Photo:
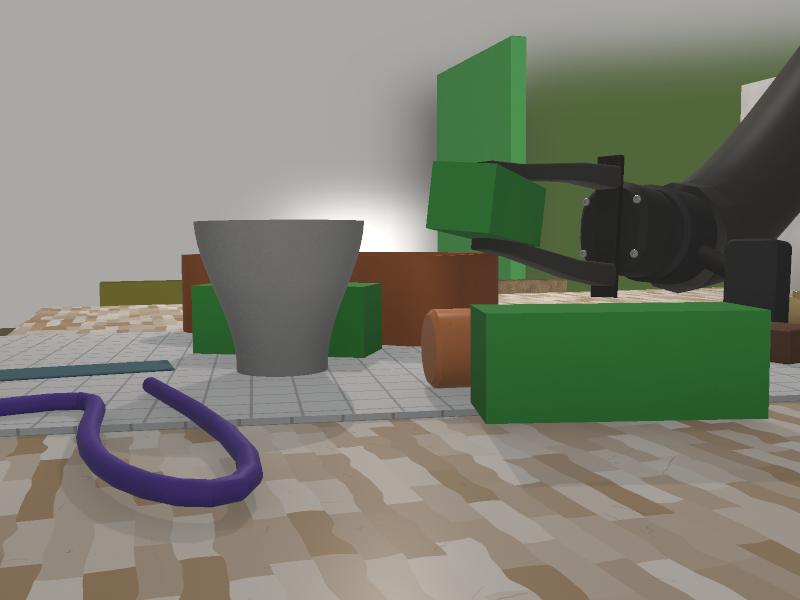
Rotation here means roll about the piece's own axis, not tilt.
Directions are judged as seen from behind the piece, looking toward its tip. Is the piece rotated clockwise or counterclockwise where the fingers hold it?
Counterclockwise
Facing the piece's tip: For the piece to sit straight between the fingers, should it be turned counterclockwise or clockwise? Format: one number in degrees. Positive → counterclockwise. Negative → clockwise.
+4
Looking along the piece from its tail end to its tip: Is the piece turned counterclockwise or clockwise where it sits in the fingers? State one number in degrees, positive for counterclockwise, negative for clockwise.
+4
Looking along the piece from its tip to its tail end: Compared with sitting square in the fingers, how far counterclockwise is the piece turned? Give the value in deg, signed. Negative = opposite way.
-4
